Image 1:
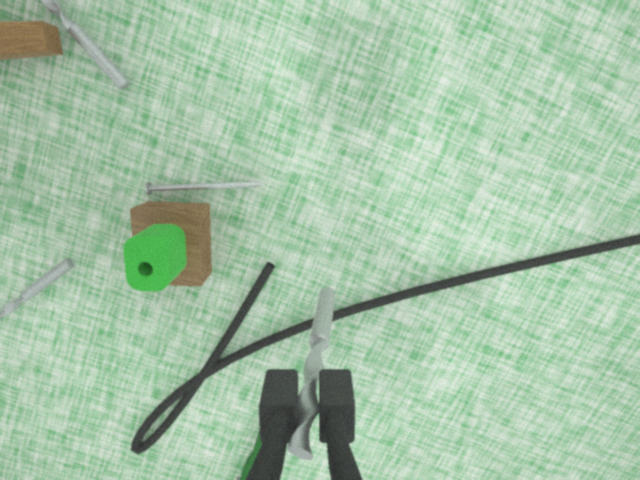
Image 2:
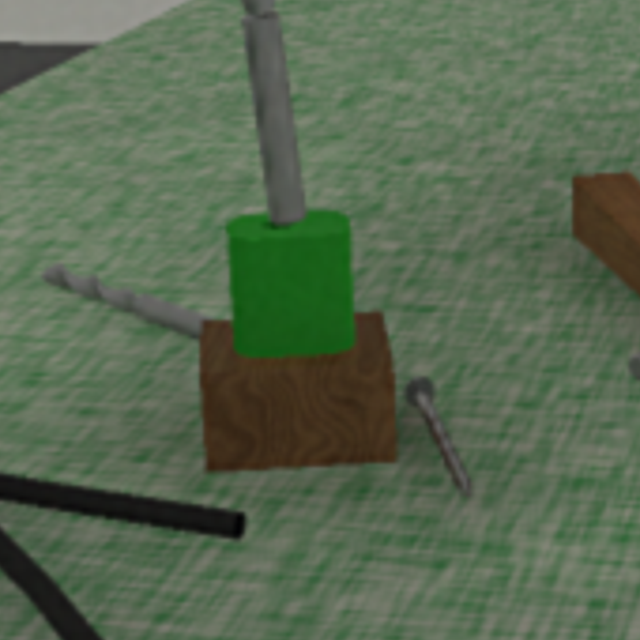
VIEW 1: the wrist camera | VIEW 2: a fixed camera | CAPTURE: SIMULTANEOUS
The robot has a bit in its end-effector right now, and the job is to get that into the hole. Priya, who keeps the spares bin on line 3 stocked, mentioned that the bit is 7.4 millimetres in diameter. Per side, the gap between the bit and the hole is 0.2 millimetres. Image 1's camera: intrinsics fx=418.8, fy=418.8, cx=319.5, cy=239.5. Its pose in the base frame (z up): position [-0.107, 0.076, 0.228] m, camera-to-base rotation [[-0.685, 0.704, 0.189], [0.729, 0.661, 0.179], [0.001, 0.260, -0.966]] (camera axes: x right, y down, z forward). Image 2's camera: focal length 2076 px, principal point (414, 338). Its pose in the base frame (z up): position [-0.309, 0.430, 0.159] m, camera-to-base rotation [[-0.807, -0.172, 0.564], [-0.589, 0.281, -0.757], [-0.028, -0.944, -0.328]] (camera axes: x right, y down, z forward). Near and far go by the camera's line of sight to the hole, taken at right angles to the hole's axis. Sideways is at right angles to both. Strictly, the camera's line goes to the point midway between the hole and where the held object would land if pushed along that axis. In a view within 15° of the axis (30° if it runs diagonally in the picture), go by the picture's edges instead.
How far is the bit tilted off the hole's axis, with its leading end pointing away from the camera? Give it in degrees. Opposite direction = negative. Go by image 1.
-7

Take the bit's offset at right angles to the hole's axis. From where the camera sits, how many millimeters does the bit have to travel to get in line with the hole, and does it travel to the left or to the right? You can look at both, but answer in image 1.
82.8 mm, to the left

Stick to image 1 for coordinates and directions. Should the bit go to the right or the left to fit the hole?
It should go to the left.

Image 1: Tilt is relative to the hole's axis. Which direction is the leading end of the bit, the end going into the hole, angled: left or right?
right

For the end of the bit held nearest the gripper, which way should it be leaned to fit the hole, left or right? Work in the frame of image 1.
right
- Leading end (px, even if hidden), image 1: (327, 293)
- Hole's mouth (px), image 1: (144, 269)
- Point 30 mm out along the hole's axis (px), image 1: (118, 291)
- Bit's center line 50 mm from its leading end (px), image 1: (316, 359)
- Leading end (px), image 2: (288, 220)
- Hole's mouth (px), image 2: (277, 223)
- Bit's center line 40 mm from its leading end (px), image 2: (260, 17)
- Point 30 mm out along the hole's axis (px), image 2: (271, 102)
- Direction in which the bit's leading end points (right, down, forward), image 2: [0.12, 0.96, 0.24]
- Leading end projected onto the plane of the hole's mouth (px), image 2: (295, 352)
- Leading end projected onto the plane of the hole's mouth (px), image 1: (326, 273)
